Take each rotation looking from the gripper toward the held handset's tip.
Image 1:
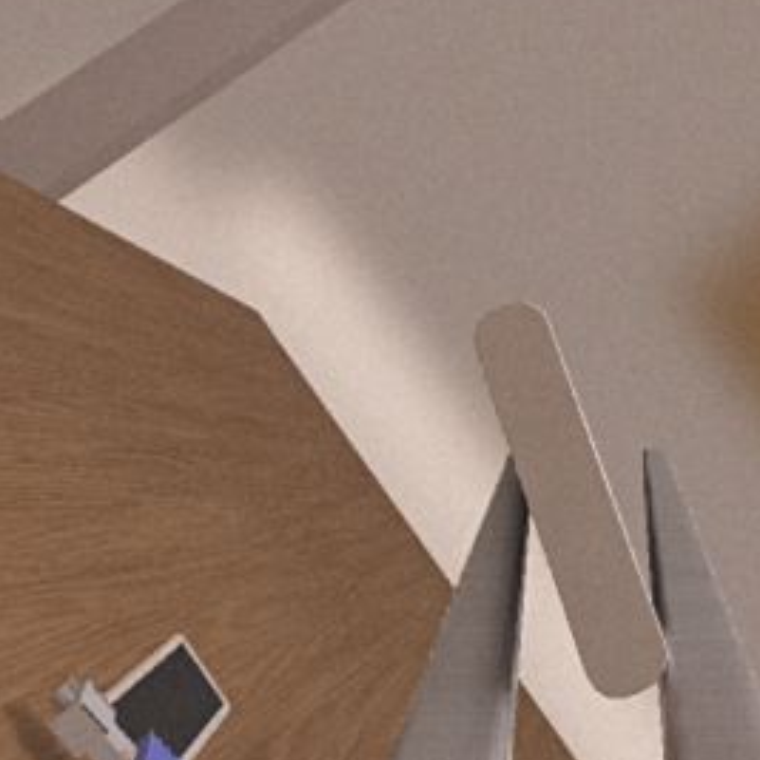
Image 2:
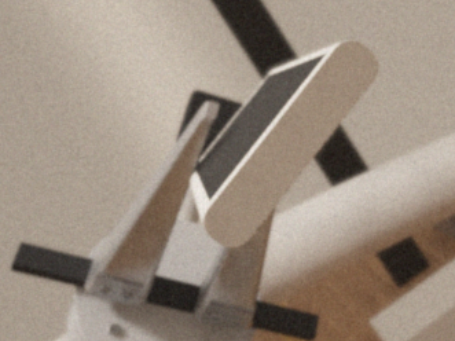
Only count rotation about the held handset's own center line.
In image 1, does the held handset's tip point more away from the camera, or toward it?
Away
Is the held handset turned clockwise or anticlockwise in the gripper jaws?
Anticlockwise
